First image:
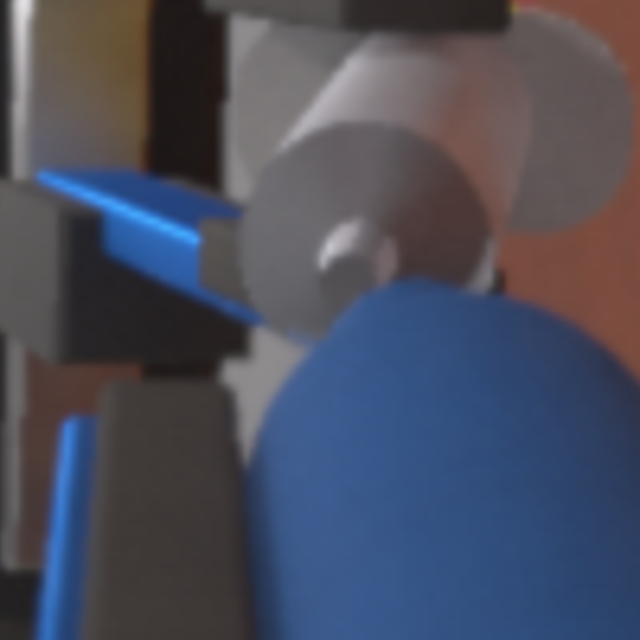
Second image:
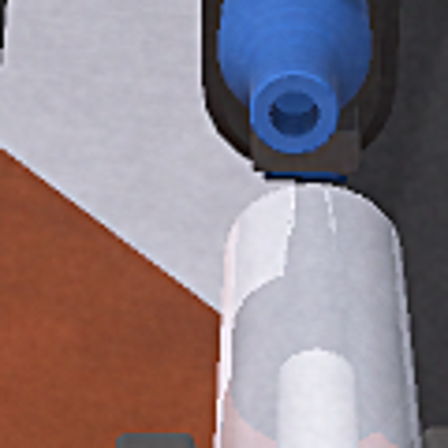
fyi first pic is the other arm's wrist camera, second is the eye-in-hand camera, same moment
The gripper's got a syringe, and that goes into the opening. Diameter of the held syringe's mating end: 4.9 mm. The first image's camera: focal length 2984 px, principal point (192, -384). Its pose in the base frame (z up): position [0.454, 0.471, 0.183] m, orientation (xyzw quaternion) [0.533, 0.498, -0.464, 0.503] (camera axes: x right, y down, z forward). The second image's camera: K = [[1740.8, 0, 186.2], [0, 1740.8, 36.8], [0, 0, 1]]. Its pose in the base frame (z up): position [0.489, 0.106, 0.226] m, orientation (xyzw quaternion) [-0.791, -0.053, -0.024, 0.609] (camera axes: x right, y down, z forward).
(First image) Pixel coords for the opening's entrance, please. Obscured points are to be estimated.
(417, 377)
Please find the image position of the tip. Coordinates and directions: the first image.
(347, 282)
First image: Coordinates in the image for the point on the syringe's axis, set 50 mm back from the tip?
(413, 153)
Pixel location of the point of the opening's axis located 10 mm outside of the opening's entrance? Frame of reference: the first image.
(402, 332)
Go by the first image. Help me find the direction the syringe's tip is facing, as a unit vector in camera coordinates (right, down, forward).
[-0.16, -0.01, -0.99]
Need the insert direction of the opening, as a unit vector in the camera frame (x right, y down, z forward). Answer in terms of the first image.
[0.01, 0.00, -1.00]
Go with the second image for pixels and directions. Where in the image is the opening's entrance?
(294, 114)
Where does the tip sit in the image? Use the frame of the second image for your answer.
(311, 198)
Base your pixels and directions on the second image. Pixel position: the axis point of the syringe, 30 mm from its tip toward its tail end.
(316, 379)
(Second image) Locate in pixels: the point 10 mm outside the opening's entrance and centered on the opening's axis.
(294, 144)
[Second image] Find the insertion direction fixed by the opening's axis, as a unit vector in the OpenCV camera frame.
[0.06, -0.31, 0.95]
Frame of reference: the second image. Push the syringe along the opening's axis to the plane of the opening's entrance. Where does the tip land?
(309, 99)
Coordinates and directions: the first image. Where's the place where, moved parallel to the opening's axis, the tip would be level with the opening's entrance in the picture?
(381, 409)
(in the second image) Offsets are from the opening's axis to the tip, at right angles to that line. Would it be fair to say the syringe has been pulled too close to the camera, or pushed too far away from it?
pulled
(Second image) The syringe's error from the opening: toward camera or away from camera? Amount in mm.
Toward camera, 1.9 mm.
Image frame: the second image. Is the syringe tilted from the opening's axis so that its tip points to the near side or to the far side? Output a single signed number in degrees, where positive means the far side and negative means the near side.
-10
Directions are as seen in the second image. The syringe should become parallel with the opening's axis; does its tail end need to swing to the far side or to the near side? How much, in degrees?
Near side, 10 degrees
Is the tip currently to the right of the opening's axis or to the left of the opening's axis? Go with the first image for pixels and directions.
Left
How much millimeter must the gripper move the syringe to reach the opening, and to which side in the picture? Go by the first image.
2.4 mm to the right
